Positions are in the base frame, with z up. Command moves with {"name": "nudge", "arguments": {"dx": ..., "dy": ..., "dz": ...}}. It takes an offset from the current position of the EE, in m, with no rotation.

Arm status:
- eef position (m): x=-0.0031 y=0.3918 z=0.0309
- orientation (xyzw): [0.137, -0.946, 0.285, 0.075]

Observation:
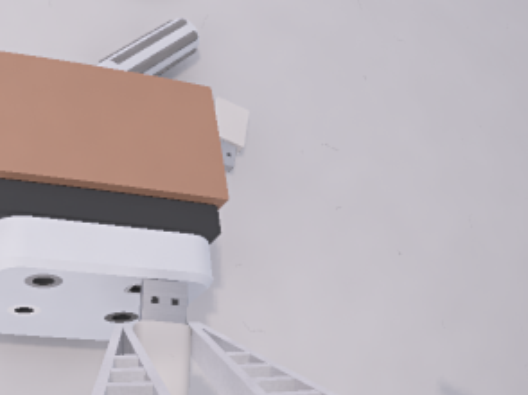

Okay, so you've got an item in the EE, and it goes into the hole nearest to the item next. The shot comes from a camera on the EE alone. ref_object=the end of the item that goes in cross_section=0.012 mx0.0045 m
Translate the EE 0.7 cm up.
{"name": "nudge", "arguments": {"dx": 0.0000, "dy": 0.0000, "dz": 0.0070}}
